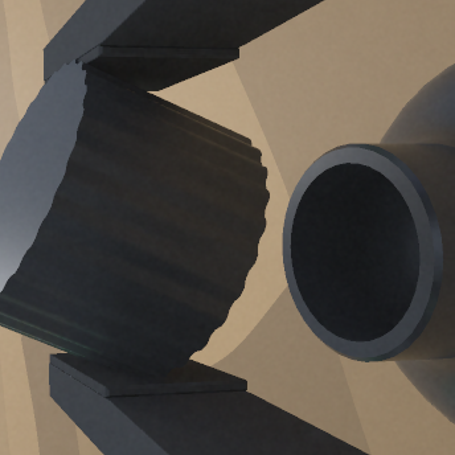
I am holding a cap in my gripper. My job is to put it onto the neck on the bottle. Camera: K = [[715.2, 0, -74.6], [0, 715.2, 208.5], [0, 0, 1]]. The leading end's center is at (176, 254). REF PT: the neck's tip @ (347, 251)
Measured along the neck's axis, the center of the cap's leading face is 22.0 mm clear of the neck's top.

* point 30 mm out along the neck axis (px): (114, 256)
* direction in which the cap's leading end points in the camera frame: [0.92, 0.38, 0.13]
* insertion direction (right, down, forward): [0.99, -0.01, 0.13]
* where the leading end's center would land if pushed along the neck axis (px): (344, 250)
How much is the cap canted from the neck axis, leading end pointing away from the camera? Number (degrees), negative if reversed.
2
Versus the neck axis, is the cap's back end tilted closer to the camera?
yes
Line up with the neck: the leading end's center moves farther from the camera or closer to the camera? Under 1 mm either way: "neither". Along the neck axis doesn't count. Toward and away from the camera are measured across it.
neither
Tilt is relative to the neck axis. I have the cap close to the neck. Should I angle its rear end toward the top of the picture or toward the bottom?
Bottom
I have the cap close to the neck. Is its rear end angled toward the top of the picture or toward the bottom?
Top
